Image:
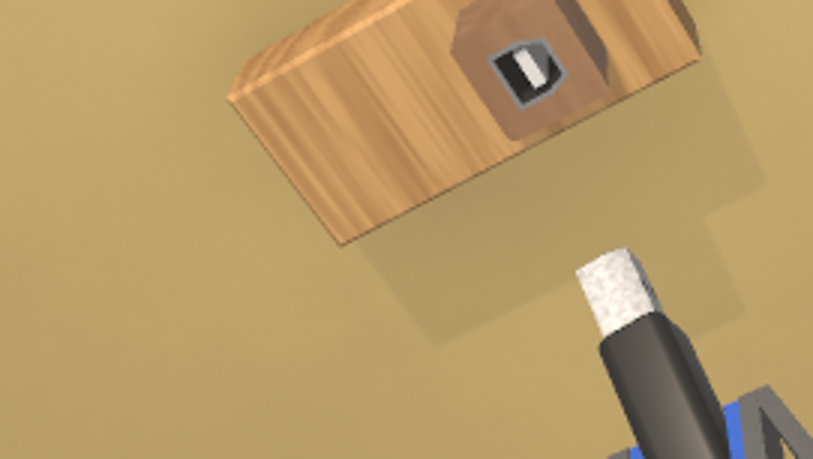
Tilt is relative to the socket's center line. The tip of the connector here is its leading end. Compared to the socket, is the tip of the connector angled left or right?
Left.
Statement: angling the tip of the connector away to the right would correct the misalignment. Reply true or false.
true
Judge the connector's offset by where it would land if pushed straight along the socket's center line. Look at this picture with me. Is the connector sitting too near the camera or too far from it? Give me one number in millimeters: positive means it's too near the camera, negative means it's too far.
-15 mm
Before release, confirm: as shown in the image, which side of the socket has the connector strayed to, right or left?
Right
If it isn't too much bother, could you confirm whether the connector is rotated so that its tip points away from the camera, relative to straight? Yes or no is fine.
No
